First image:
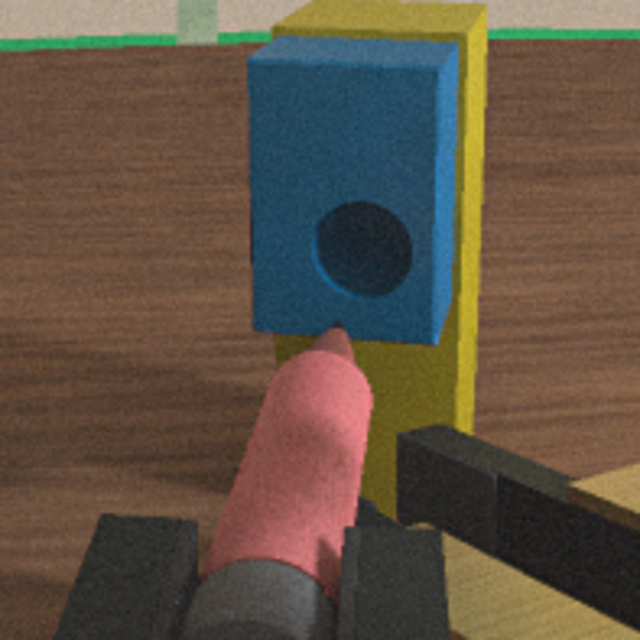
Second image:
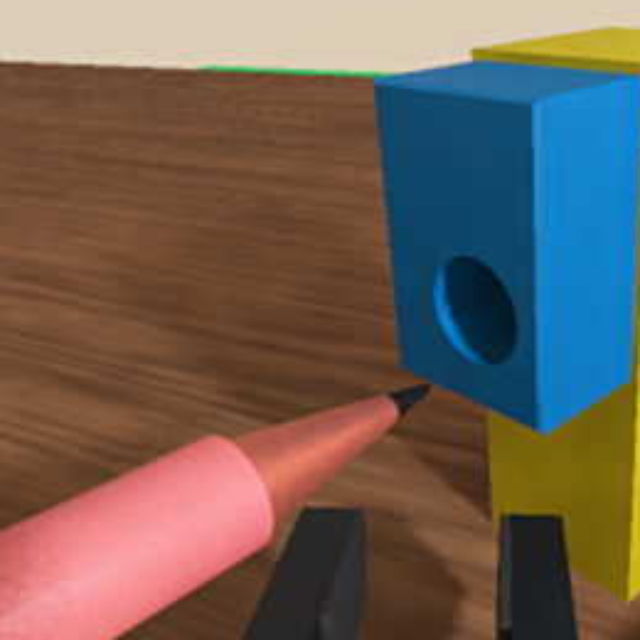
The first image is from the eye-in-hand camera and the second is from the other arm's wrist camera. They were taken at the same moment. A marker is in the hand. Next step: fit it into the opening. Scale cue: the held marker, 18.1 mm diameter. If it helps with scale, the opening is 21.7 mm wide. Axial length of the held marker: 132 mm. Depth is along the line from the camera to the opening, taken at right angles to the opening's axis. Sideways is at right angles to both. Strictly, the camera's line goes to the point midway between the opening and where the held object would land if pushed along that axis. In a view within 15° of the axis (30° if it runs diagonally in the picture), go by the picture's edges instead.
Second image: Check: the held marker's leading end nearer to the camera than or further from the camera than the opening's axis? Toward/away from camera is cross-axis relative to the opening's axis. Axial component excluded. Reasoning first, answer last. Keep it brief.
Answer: The second image: leading end at (427, 387), opening at (474, 312)
The first image: leading end at (339, 323), opening at (362, 250)
Let g be the gap along the axis, d the offset away from the second image's camera, and s the offset downward in the second image
s ≈ 8.8 mm
In the second image it looks 13.9 mm out along the axis: 0.77 g + 0.63 d - 0.02 s = 13.9
In the first image it looks 15.4 mm out along the axis: 0.37 g + 0.82 d + 0.43 s = 15.4
Solving: g = 10.6 mm, d = 9.4 mm
Answer: further
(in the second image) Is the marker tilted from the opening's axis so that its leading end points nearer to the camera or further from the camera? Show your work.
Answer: Leading end at (427, 387)
50 mm back along its center line: (192, 513)
If it were straight, that would be at (174, 518)
The difference has a component of 15.0 px nearer to the camera
At about 2.12 px/mm, that's 15.0 / 2.12 = 7.1 mm
Its rear end leans asin(7.1 / 50) = 8° that way, so its leading end points further from the camera
Answer: further
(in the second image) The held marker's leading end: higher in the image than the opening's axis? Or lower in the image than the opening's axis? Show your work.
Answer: Leading end at (427, 387), opening at (474, 312)
Gap along the axis ≈ 10.6 mm
Pushed straight in, it lands at (467, 367)
Its miss has a component of 46.4 px toward the bottom of the picture
Scale that way ≈ 5.24 px/mm
Offset = 46.4 / 5.24 = 8.9 mm
Answer: lower
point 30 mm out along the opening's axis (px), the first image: (332, 301)
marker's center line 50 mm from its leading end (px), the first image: (316, 413)
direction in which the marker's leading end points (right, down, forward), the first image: [0.05, -0.24, 0.97]
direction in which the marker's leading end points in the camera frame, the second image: [0.59, -0.30, 0.75]
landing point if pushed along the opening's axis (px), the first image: (349, 305)
